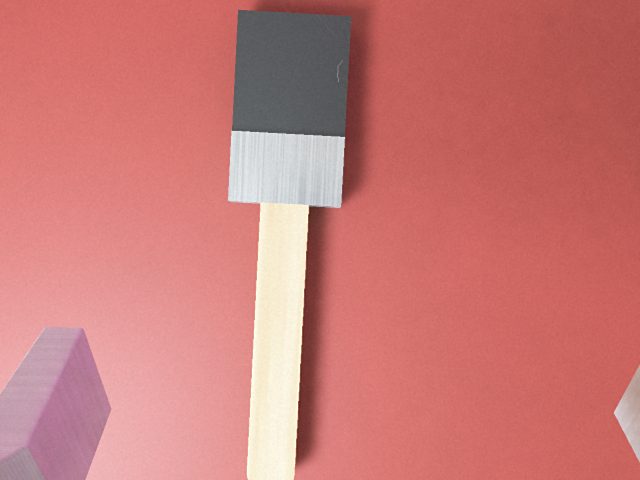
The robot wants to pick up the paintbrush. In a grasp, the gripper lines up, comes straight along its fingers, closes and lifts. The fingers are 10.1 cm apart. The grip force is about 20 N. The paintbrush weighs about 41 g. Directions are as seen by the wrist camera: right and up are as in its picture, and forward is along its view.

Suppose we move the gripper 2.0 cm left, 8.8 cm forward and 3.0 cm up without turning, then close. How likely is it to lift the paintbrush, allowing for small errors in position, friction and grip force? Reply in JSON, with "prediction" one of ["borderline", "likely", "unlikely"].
{"prediction": "unlikely"}

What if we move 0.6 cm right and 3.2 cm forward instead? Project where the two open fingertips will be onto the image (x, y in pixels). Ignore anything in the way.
(174, 340) and (582, 343)
